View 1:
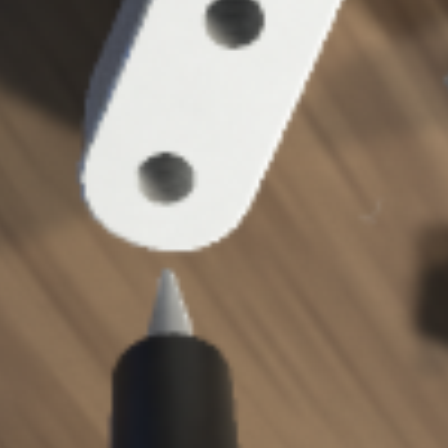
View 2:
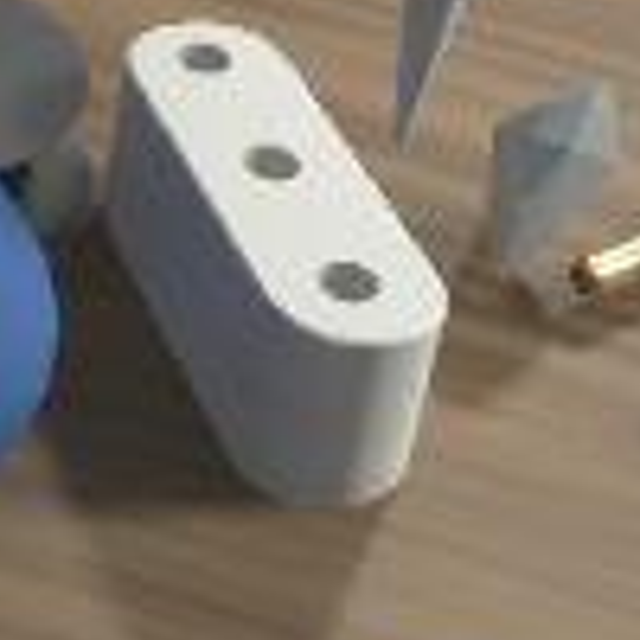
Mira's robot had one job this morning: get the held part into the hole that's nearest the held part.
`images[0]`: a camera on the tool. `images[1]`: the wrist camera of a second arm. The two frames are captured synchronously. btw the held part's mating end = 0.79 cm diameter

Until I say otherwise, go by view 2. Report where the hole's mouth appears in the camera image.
(348,281)

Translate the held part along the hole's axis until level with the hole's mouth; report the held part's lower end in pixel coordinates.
(364,292)

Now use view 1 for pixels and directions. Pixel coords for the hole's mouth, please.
(165,179)

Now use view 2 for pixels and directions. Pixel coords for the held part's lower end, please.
(397,143)

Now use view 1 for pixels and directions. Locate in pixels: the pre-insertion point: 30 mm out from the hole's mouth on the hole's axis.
(166,281)

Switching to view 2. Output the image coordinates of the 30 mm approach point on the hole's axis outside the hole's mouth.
(391,89)

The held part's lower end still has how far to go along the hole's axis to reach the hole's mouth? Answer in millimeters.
23.5 mm

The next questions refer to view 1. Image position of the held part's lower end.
(167,274)

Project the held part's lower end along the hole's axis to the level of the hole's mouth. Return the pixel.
(166,195)

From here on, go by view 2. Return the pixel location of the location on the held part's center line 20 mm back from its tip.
(431,5)

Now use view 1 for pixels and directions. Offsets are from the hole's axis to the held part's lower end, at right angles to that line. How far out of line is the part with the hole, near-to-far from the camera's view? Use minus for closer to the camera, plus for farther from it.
+2.6 mm

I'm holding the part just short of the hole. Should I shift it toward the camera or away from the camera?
I should shift it toward the camera.

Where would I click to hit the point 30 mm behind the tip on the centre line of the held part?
(172,400)

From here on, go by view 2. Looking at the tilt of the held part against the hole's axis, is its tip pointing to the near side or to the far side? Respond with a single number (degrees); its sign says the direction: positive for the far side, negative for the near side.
0
